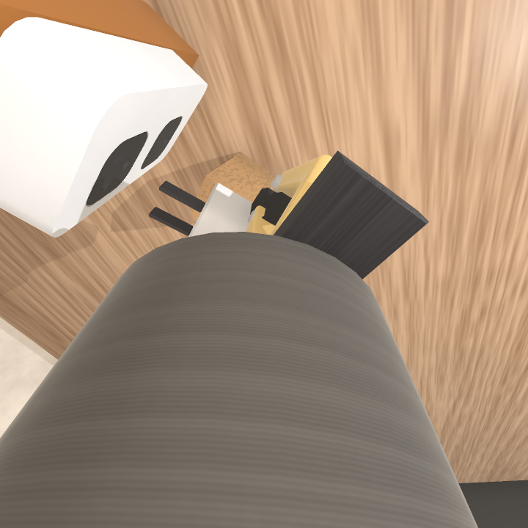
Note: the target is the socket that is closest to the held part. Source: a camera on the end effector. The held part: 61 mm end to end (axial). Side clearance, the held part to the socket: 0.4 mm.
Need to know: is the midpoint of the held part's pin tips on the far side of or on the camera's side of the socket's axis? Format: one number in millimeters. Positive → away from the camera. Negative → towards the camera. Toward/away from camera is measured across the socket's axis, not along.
2.8

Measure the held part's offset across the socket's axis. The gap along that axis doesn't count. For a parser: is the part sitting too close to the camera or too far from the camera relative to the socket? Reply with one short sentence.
It is too far from the camera.

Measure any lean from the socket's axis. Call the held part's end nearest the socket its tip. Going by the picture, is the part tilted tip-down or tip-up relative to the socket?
tip-down

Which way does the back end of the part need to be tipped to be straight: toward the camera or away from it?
The back end needs to be tipped away from the camera.

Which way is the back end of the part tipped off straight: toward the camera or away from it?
The back end is tipped toward the camera.
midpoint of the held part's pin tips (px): (161, 193)
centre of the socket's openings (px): (119, 168)
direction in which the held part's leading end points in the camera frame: [-0.85, -0.44, -0.30]
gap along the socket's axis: 15.9 mm
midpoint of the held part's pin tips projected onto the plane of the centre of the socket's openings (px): (123, 166)
